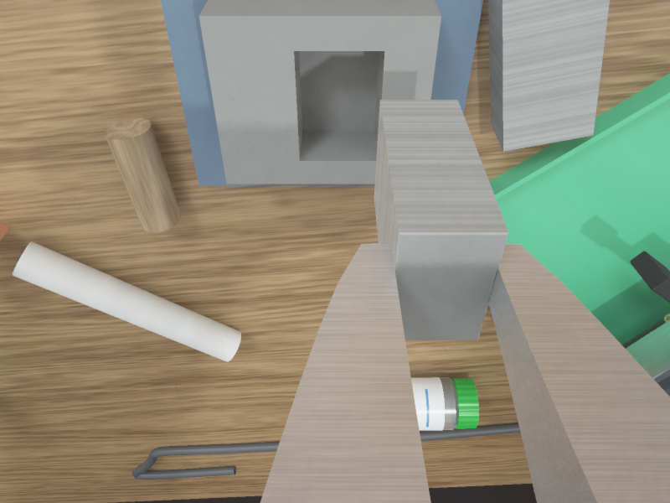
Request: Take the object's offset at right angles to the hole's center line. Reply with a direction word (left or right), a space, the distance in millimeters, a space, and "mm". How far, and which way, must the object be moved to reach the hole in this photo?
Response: left 22 mm
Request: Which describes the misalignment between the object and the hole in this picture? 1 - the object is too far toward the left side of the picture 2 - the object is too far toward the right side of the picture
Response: 2
